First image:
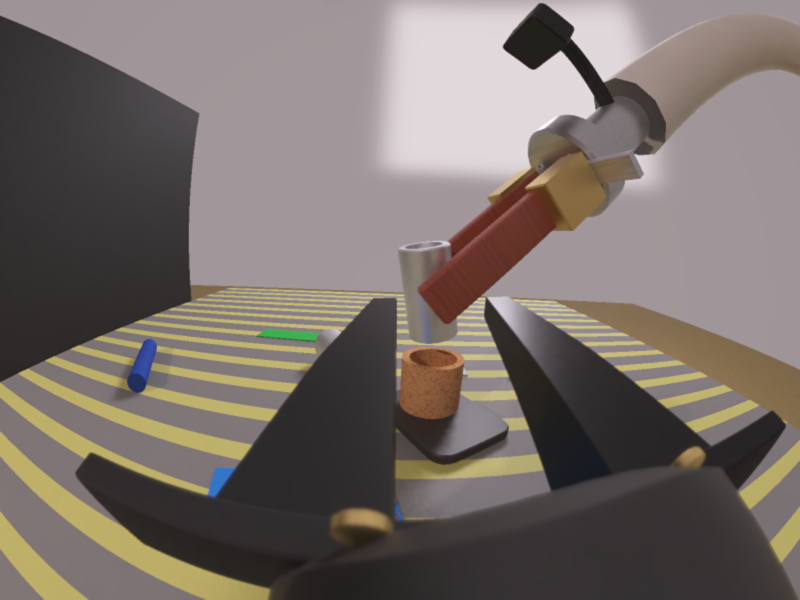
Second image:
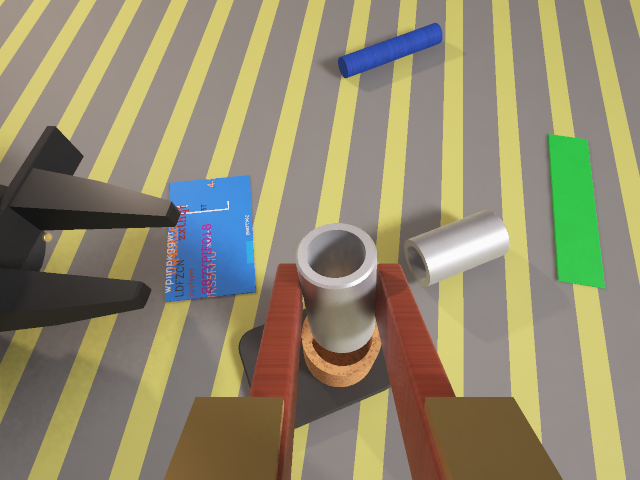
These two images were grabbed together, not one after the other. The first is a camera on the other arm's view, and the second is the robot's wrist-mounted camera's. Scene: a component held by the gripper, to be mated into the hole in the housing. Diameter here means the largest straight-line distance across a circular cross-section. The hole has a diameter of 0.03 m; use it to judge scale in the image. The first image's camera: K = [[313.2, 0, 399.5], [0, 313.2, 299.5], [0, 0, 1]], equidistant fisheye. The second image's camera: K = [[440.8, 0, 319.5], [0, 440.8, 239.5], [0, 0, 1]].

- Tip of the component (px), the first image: (433, 332)
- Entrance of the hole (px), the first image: (433, 357)
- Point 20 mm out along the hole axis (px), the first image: (435, 326)
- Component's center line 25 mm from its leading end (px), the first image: (429, 293)
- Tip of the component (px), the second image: (342, 322)
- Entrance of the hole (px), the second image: (341, 334)
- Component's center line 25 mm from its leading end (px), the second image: (339, 293)
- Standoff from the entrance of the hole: 16.2 mm
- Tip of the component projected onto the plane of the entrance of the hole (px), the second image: (340, 332)
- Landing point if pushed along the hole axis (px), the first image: (431, 357)
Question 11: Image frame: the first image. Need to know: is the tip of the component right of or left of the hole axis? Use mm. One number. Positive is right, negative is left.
-1.1
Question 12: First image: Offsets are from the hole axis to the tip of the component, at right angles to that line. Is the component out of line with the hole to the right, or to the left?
left
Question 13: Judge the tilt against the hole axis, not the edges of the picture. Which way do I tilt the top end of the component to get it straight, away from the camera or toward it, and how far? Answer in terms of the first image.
Away from the camera, 8 degrees
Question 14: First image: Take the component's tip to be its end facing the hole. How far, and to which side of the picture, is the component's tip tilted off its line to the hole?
9° to the right
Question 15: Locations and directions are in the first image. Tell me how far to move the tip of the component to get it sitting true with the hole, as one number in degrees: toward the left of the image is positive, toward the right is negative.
9°
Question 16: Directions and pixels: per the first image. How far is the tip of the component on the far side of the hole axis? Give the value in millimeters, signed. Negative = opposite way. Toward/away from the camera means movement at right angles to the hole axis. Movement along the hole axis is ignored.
-0.8
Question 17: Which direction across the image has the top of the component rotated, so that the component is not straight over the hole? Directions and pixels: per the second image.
Left
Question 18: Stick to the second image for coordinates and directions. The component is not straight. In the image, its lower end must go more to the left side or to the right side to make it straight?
left
